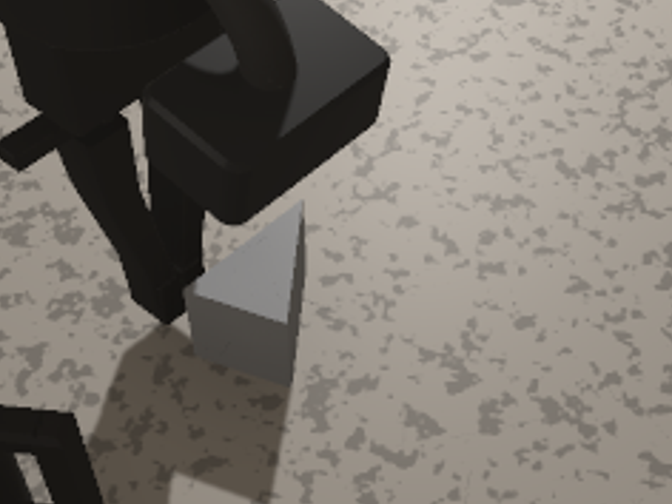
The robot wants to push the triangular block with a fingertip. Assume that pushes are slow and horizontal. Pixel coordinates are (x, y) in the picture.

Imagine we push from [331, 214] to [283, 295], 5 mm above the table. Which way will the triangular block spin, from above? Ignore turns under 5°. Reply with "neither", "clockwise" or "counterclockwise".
neither
